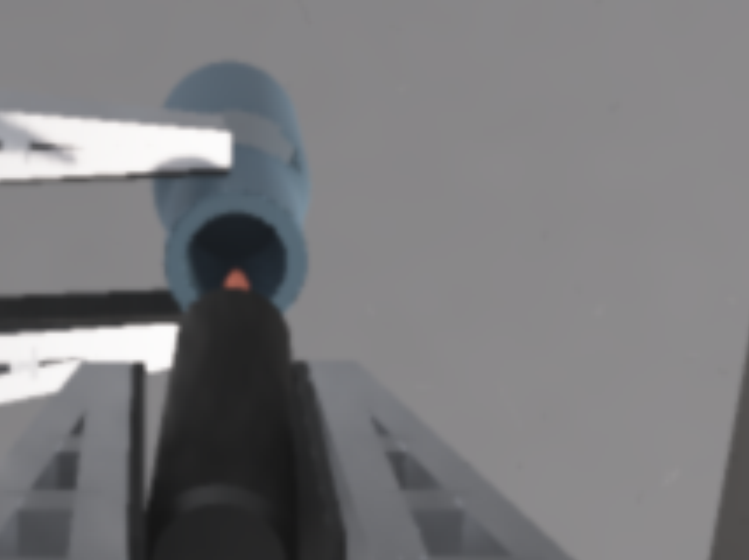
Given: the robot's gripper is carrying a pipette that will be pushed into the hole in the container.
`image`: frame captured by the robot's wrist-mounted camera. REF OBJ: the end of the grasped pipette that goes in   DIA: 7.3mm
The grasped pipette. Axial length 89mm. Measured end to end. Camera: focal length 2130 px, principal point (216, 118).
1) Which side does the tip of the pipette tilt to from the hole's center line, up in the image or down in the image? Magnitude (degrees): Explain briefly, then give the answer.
Tip at (236, 277)
50 mm back along its center line: (228, 406)
If it were straight, that would be at (244, 412)
The difference has a component of 6.0 px up in the image
At about 10.66 px/mm, that's 6.0 / 10.66 = 0.6 mm
Its back end leans asin(0.6 / 50) = 1° that way, so its tip points down in the image
Final answer: 1 degree down

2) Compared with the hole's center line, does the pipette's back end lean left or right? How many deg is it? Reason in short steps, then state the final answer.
Tip at (236, 277)
50 mm back along its center line: (228, 406)
If it were straight, that would be at (244, 412)
The difference has a component of 15.7 px left
At about 11.08 px/mm, that's 15.7 / 11.08 = 1.4 mm
Its back end leans asin(1.4 / 50) = 2° that way, so its tip points right
Final answer: 2 degrees left

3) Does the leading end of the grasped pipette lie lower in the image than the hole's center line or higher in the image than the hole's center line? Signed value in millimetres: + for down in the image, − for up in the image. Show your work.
Tip at (236, 277), hole at (235, 262)
Gap along the axis ≈ 18.3 mm
Pushed straight in, it lands at (234, 240)
Its miss has a component of 21.6 px up in the image
Scale that way ≈ 7.99 px/mm
Offset = 21.6 / 7.99 = 2.7 mm
Final answer: -2.7

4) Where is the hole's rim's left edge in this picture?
(184, 262)

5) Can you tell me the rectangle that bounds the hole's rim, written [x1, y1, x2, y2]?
[184, 212, 287, 311]

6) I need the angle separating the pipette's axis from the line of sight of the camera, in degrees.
13

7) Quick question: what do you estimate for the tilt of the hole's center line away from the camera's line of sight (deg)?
14

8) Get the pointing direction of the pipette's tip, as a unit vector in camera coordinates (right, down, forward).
[0.02, -0.16, 0.99]

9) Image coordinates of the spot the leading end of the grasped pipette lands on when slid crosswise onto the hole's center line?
(238, 300)
